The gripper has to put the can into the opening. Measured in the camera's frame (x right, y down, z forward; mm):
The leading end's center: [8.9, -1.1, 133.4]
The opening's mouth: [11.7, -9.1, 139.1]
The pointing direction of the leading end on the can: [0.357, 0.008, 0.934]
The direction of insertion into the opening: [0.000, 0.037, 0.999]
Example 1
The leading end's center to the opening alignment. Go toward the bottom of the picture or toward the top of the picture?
up
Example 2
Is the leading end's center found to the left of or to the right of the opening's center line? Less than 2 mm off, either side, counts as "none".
left
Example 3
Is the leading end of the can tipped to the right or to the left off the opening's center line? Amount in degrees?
21° right
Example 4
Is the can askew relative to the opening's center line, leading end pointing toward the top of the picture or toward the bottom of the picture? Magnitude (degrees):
2° up
